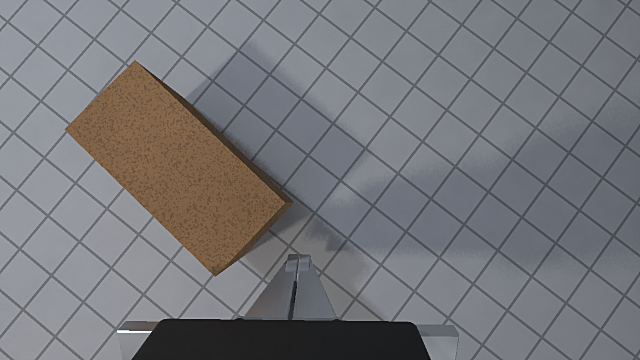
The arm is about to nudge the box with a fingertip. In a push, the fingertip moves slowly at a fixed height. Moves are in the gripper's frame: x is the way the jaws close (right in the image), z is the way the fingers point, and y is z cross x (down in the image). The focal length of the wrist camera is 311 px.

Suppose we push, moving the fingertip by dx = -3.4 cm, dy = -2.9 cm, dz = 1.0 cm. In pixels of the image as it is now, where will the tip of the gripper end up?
[239, 210]

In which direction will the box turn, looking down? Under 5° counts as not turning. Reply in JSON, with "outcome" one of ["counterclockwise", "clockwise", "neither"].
{"outcome": "neither"}

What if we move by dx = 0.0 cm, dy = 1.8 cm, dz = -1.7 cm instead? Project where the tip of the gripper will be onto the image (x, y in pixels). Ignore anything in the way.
[297, 315]

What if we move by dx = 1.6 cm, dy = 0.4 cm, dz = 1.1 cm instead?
[326, 262]
